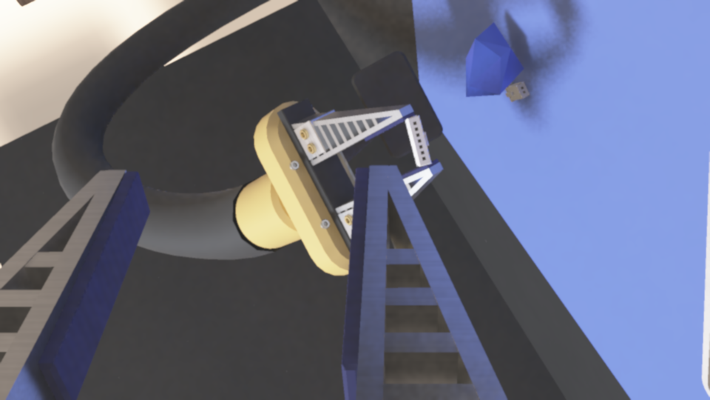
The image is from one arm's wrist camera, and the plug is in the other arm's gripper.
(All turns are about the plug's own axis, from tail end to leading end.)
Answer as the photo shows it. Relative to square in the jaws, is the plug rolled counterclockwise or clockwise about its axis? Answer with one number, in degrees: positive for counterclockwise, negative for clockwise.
-13

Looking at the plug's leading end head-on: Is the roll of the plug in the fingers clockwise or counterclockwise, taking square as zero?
Clockwise

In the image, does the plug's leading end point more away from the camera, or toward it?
Toward
